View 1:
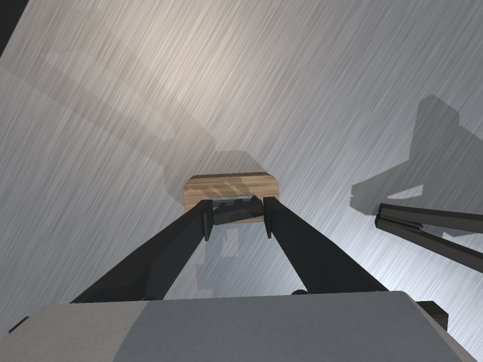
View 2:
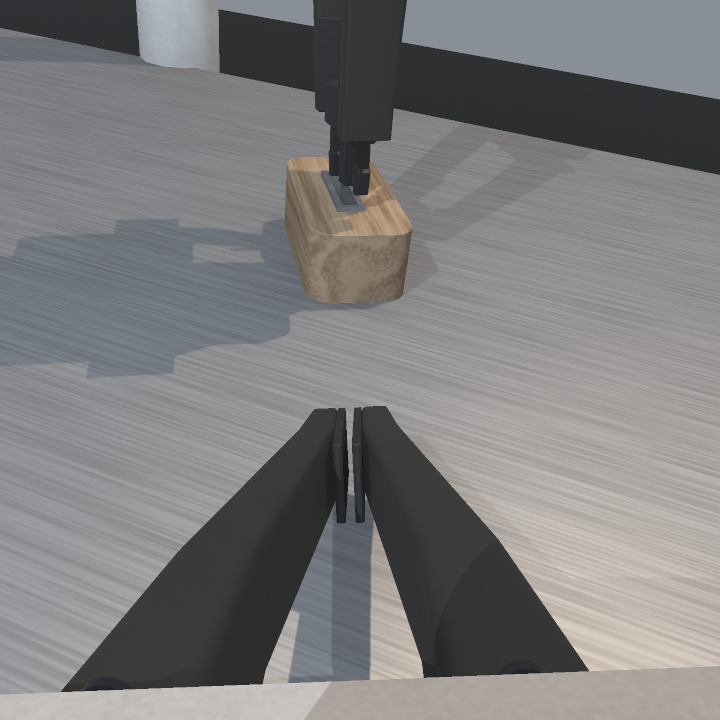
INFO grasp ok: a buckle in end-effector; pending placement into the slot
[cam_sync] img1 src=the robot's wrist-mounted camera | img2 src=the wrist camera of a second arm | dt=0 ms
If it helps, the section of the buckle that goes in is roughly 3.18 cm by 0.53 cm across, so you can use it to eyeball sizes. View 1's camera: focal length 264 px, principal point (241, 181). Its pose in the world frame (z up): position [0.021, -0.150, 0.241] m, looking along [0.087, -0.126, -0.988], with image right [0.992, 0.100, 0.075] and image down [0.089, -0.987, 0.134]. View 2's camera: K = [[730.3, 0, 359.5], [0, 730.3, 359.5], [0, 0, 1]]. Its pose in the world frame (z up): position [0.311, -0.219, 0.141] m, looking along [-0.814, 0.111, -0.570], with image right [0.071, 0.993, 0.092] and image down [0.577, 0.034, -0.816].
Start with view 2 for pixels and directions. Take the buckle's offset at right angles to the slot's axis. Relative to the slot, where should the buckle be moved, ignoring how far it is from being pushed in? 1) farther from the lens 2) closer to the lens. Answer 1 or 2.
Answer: 1
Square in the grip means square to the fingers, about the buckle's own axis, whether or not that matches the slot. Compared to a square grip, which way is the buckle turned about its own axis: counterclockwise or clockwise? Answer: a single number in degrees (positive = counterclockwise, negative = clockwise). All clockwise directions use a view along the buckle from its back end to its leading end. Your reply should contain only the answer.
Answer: 10
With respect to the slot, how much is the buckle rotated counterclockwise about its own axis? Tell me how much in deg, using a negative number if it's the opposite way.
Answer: 10
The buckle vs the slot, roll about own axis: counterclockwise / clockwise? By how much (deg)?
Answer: counterclockwise, 10°
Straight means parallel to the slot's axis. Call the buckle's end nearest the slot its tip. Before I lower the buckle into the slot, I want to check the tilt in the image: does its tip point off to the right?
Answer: Yes
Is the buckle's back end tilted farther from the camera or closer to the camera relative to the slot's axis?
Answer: farther
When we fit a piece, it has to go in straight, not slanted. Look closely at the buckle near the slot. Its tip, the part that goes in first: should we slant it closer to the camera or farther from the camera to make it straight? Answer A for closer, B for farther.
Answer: B
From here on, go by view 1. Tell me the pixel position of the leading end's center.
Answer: (238, 202)
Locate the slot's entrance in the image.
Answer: (233, 202)
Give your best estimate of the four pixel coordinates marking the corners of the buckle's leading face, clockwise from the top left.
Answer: (220, 202), (255, 195), (257, 201), (222, 209)
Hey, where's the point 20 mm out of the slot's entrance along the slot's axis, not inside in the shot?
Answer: (234, 208)
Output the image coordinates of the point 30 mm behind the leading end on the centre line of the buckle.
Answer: (238, 212)
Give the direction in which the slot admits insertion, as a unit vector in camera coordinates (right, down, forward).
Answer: [-0.08, -0.13, 0.99]
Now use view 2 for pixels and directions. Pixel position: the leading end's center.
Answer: (347, 184)
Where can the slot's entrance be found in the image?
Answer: (342, 188)
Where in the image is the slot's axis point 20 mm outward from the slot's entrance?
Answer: (346, 138)
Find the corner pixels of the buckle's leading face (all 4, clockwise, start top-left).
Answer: (328, 174), (340, 173), (368, 194), (355, 195)
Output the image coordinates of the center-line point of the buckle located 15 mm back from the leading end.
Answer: (349, 145)
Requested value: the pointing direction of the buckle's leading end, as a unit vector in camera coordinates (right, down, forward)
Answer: [-0.04, 0.86, 0.51]
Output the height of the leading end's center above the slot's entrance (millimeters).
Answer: 3.6 mm
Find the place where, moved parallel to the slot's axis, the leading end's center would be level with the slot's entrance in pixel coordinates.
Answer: (347, 192)
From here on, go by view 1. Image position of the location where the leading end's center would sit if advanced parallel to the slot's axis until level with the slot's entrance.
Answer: (238, 201)
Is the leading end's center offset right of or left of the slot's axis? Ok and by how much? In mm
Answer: right, 4.5 mm
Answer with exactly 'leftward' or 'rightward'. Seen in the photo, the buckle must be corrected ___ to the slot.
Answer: leftward
